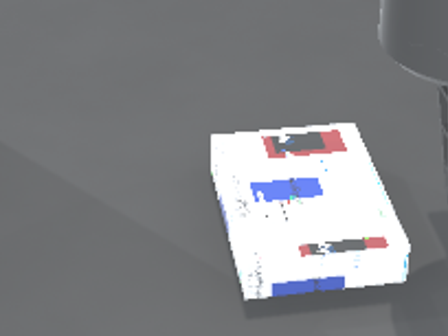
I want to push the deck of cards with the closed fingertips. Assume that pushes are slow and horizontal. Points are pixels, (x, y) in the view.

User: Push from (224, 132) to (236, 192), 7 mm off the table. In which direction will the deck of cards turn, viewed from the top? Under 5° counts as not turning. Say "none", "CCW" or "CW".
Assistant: CCW
